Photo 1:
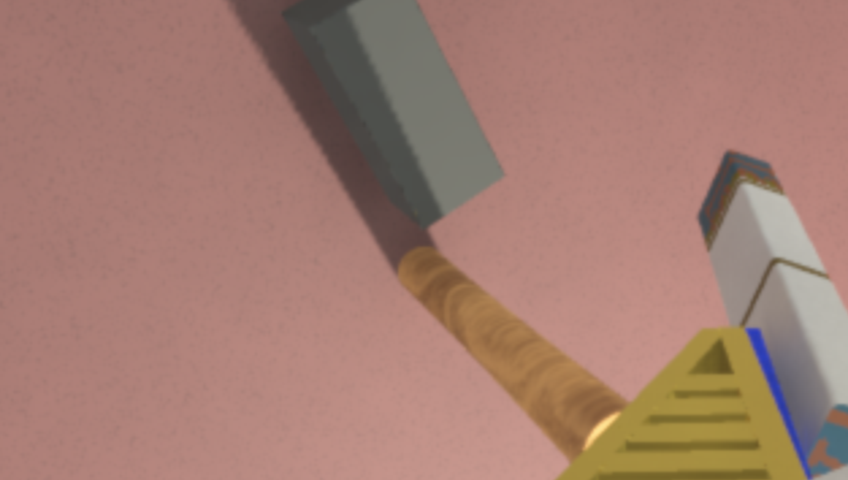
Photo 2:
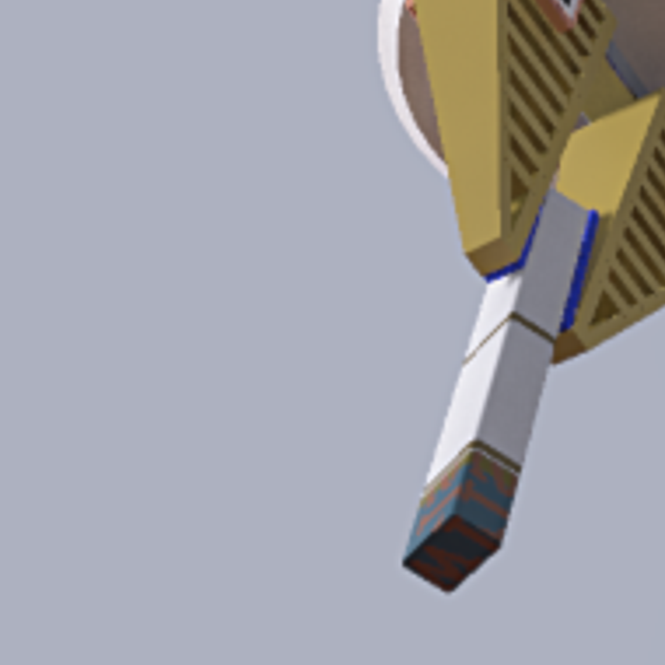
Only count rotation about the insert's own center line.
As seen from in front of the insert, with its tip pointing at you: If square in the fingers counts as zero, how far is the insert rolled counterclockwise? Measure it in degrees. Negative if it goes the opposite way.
21
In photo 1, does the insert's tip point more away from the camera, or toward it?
away
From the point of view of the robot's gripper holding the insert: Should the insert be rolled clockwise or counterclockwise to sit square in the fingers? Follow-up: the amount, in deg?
21° counterclockwise
